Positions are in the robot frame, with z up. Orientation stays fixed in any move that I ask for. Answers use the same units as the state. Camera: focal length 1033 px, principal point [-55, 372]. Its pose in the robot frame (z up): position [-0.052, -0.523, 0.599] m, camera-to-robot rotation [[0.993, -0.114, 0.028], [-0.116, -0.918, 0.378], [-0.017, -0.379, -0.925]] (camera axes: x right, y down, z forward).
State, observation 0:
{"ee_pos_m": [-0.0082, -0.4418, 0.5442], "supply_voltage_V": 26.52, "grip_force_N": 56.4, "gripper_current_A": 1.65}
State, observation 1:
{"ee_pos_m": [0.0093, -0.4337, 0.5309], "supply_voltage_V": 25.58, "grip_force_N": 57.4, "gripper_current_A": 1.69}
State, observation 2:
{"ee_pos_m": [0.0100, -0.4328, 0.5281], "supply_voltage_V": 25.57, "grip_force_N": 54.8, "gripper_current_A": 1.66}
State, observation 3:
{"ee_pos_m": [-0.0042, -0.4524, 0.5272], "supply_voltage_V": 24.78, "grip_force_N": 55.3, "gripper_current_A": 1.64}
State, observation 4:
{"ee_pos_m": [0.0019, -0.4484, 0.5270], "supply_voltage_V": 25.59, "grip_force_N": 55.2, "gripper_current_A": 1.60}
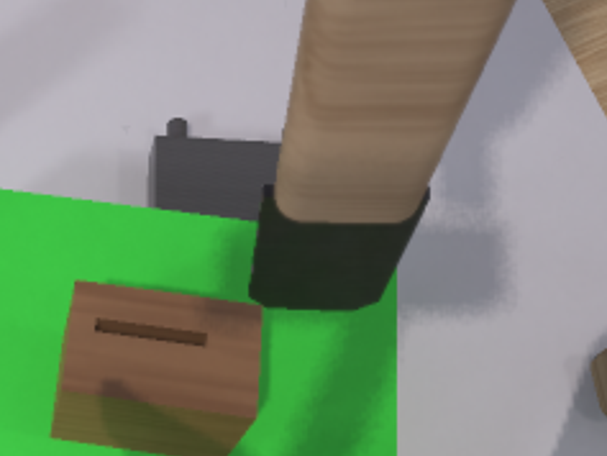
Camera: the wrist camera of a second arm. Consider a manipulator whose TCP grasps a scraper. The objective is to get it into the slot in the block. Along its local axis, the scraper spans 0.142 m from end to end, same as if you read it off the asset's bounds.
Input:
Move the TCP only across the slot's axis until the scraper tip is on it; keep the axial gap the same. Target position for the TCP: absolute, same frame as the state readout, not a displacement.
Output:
[-0.0245, -0.4382, 0.5270]
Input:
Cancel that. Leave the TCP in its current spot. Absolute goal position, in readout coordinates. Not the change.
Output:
[0.0019, -0.4484, 0.5270]
